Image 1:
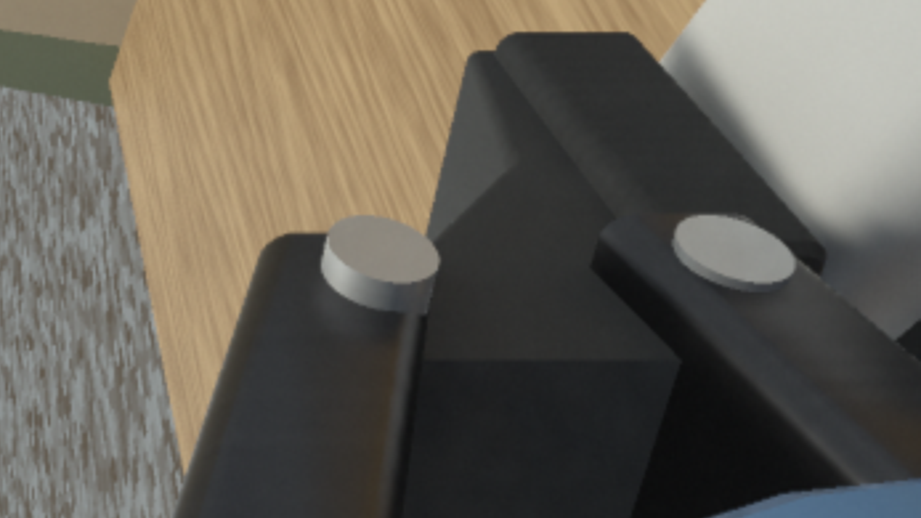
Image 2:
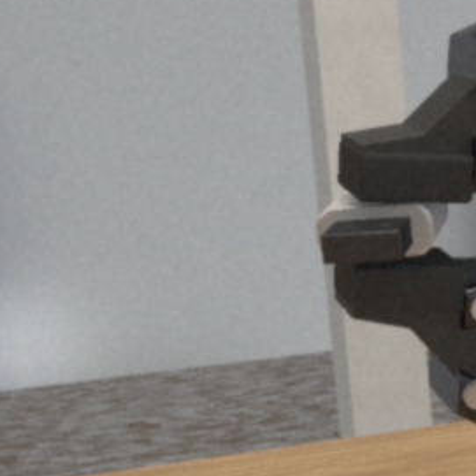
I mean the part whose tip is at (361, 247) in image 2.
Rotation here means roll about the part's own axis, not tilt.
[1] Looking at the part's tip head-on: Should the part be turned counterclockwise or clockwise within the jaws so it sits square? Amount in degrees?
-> Clockwise, 9 degrees
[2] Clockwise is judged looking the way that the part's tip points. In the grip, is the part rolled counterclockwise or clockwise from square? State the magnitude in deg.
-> Clockwise, 9 degrees
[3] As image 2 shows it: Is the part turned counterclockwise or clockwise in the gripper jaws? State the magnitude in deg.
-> Counterclockwise, 9 degrees
